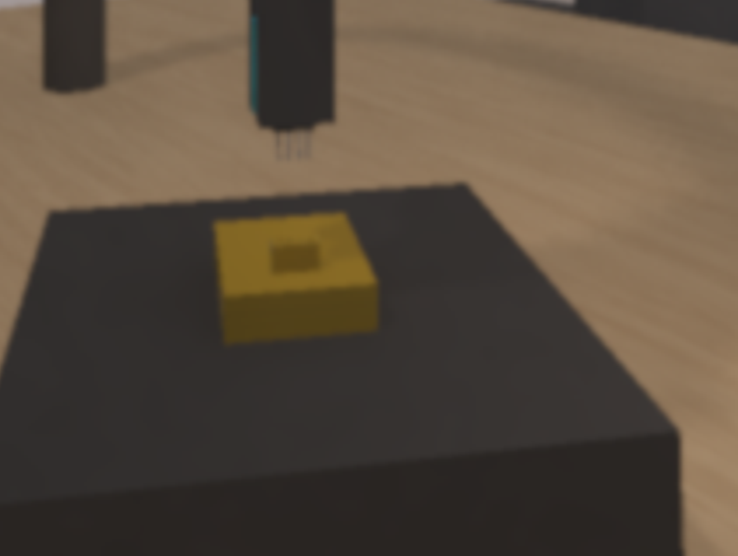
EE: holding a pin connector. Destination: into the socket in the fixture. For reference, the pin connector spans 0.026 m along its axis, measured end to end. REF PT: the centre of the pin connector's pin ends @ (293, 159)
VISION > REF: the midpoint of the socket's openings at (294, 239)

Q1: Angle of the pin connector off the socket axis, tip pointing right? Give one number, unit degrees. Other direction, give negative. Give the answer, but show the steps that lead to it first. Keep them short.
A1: Tip at (293, 159)
10 mm back along its center line: (292, 120)
If it were straight, that would be at (293, 120)
The difference has a component of 0.2 px left
At about 3.83 px/mm, that's 0.2 / 3.83 = 0.1 mm
Its tail end leans asin(0.1 / 10) = 1° that way, so its tip points right
Answer: 1

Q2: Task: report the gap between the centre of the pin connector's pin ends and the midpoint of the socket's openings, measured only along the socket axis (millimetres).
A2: 20.4 mm

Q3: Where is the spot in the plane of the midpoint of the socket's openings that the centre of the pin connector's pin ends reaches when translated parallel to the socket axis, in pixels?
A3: (294, 239)
